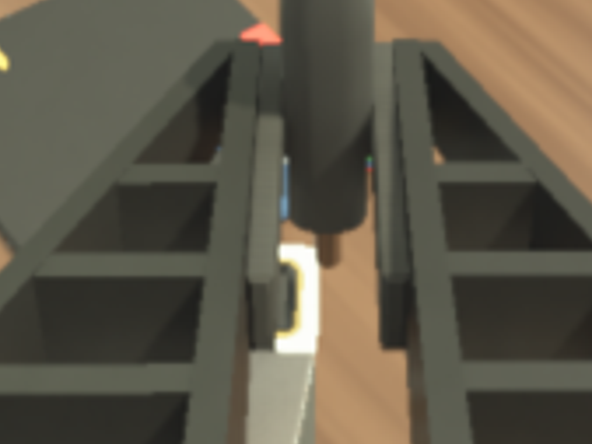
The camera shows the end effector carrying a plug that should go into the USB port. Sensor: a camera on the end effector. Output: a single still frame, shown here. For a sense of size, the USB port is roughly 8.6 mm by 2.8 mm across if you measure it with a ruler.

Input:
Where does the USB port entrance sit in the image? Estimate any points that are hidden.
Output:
[283, 296]
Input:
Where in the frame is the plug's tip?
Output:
[327, 232]
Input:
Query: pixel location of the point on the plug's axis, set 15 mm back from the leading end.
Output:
[327, 130]
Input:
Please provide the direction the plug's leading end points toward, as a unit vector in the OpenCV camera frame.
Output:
[-0.01, 0.61, 0.79]
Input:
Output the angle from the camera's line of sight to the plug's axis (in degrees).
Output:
35
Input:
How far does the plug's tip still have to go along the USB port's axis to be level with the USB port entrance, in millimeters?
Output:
16.4 mm
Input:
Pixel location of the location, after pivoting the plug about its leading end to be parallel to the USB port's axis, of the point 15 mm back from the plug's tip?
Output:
[346, 131]
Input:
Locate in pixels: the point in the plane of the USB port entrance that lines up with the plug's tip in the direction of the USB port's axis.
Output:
[310, 323]
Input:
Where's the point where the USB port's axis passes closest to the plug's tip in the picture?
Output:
[297, 204]
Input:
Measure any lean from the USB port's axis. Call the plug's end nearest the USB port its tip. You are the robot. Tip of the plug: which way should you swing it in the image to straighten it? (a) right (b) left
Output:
b
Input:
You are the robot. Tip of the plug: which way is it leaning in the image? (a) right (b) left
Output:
a
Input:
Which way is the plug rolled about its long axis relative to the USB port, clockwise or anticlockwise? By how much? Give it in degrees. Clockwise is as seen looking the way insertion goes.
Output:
0°
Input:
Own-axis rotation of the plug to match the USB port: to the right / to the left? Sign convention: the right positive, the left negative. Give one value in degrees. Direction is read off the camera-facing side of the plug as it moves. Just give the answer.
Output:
0
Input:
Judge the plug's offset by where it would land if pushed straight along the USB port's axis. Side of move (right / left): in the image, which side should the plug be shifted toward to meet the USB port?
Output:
Left
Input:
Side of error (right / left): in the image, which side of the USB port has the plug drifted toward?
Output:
Right
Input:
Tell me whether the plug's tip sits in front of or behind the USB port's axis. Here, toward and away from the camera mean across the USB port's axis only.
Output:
in front
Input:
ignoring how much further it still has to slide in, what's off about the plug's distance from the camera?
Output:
it's too close
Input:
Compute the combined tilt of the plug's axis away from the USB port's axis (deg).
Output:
6
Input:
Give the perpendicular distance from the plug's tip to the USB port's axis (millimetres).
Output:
4.2
